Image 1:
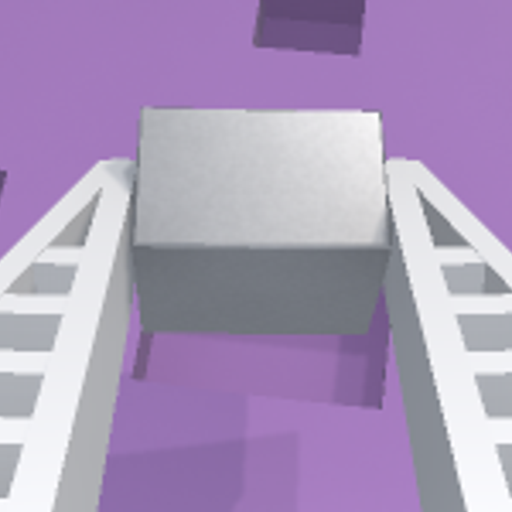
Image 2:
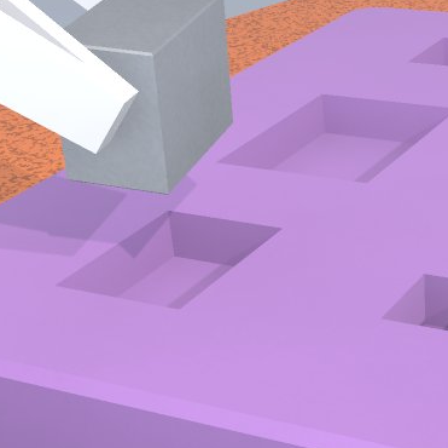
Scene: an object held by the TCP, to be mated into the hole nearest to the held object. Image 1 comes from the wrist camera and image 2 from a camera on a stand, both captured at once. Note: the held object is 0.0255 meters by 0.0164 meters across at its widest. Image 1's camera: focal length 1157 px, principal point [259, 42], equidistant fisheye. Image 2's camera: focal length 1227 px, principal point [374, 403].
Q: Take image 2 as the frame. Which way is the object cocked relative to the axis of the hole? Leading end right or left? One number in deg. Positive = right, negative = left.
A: -1

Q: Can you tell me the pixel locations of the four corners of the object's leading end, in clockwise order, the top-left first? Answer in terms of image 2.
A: [67, 181], [140, 112], [233, 124], [168, 195]

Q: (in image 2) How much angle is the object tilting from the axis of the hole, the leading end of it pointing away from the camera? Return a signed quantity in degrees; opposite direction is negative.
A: +6

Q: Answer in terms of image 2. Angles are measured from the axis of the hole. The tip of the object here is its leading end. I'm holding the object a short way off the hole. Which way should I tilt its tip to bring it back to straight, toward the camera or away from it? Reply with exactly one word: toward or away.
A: toward

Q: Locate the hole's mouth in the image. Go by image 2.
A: [173, 255]

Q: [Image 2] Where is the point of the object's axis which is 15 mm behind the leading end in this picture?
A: [142, 58]

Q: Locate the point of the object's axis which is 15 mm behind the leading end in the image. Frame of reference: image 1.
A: [259, 206]

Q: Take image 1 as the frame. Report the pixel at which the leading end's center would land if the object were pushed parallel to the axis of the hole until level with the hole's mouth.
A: [261, 321]

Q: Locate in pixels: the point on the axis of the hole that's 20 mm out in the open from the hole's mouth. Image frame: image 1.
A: [259, 250]

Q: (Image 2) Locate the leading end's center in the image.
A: [153, 151]

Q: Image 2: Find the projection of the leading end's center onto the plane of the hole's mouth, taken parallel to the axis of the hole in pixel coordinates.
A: [167, 253]

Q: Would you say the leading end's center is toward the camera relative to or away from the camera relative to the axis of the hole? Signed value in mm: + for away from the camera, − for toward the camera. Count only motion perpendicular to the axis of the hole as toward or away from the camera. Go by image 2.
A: +1

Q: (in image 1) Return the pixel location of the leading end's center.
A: [254, 270]

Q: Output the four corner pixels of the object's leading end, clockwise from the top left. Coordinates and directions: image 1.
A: [147, 207], [359, 210], [366, 335], [141, 333]

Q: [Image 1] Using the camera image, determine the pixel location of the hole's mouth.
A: [267, 311]

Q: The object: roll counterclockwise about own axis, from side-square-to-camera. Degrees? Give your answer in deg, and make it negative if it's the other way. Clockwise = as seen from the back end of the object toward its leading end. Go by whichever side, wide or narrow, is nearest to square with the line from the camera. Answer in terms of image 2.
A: -28

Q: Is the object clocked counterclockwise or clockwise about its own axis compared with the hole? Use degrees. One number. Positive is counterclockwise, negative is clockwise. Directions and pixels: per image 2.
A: +9

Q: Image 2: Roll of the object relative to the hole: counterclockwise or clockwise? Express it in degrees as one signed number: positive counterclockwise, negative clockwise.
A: +9

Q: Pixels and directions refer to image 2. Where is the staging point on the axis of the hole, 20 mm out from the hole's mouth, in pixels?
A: [157, 136]

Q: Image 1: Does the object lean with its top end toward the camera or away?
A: away
